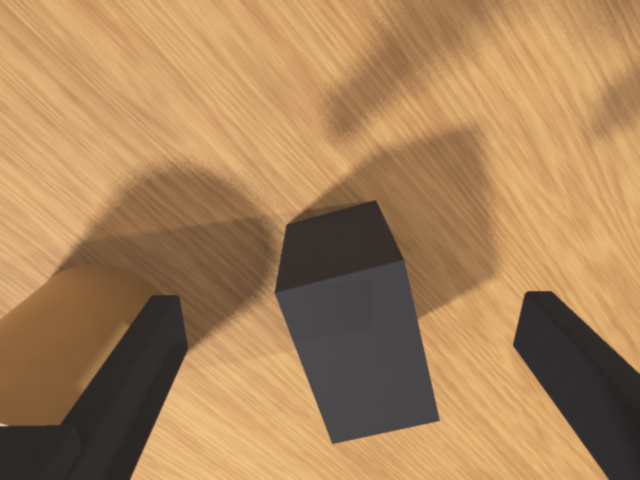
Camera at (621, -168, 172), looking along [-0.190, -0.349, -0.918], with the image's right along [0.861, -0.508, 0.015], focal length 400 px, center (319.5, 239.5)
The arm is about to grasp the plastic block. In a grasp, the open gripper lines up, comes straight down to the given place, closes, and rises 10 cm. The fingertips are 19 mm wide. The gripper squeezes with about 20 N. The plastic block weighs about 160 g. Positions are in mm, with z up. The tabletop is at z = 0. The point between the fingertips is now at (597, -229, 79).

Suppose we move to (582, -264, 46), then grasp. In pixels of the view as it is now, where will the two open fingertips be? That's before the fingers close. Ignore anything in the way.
(235, 354) and (470, 351)

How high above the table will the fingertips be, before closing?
46 mm

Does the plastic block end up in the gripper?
Yes.

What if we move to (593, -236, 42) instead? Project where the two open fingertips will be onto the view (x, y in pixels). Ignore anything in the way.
(216, 282) and (463, 279)
